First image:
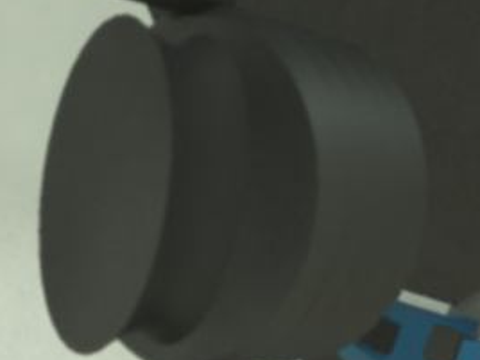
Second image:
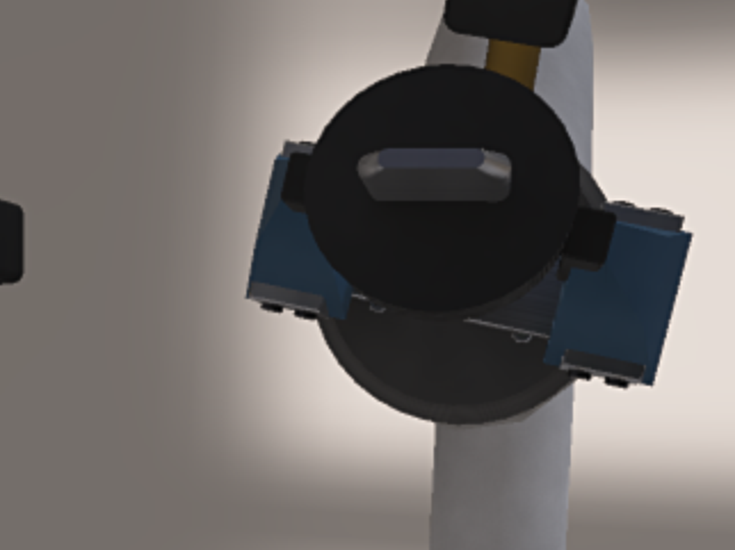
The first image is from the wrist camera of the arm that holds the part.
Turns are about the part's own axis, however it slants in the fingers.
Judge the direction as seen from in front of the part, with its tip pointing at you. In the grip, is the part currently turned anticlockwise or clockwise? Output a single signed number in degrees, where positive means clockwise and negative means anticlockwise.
-10.8
